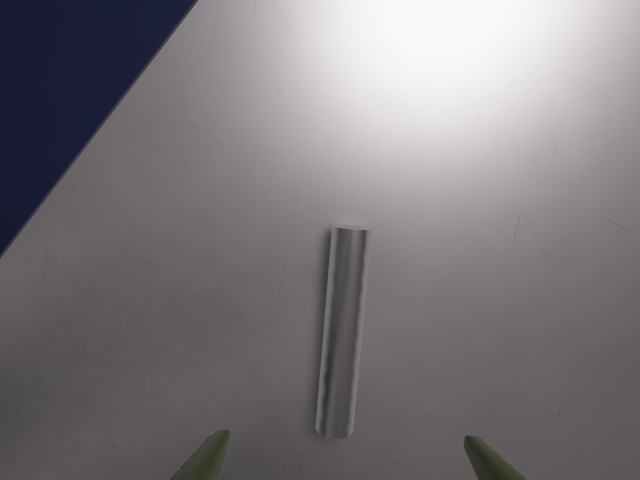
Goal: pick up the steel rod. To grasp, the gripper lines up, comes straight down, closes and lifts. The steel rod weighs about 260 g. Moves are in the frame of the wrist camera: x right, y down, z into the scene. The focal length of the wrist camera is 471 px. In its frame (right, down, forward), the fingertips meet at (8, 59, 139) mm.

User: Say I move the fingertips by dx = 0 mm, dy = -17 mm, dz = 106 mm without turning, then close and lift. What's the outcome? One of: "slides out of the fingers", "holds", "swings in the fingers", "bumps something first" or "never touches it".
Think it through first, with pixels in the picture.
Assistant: Open fingertips: (269, 319) and (402, 322)
Their height above the table: 6 mm
Way in: clear.
The fingers overlap it by 14 mm from their tips.
Width at the pads: 19 mm
Once gripped, the pads press on it head-on.
Weight: about 260 g
Center of mass: (342, 330), 4 mm horizontally from the middle of where it's gripped
The pads can hold that.
Answer: holds

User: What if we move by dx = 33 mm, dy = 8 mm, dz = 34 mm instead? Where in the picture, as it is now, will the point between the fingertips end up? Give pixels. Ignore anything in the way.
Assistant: (433, 423)

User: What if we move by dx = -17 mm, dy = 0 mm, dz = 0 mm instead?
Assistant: (287, 440)

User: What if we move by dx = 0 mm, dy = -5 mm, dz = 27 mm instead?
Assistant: (342, 392)

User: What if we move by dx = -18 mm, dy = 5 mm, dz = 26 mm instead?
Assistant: (290, 421)

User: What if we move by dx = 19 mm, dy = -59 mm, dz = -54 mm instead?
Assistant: (471, 241)

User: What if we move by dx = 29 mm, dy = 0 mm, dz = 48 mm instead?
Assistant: (413, 388)

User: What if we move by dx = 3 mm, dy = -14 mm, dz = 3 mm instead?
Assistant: (356, 388)
